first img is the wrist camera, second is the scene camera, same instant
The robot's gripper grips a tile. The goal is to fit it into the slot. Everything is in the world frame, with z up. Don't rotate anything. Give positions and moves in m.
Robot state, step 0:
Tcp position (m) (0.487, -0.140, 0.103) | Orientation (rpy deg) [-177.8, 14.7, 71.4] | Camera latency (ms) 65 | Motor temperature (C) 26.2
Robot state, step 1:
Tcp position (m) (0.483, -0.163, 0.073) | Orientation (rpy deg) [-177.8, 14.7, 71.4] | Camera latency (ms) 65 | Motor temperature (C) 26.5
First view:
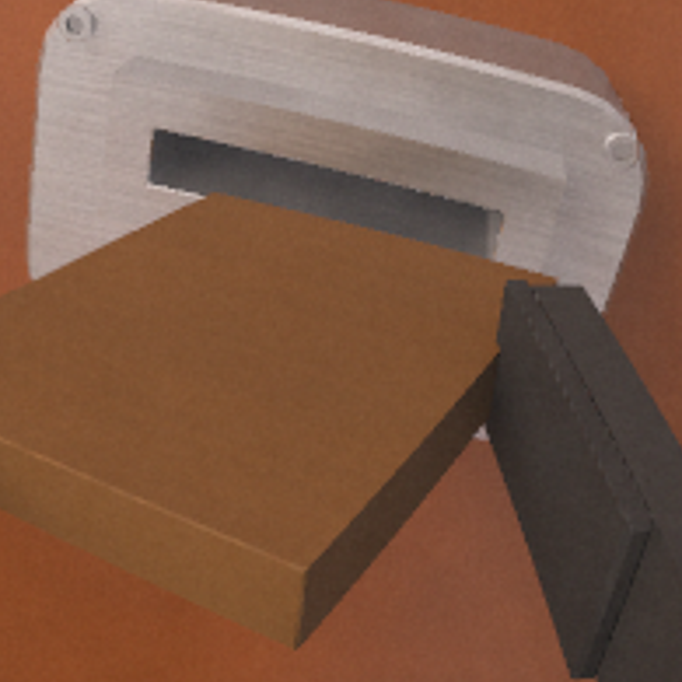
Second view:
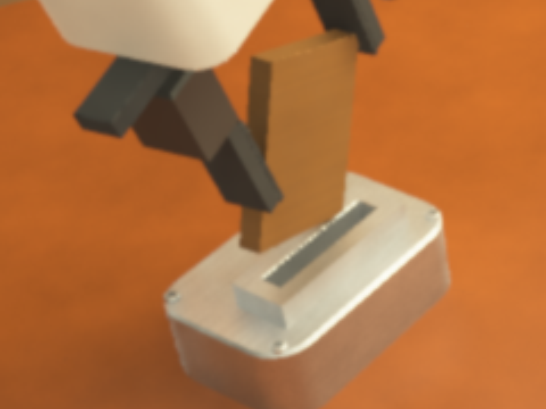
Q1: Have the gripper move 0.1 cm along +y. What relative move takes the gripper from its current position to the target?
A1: (0.000, 0.001, 0.000)

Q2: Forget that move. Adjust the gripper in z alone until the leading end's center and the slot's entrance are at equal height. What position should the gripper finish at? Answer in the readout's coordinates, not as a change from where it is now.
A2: (0.483, -0.163, 0.064)
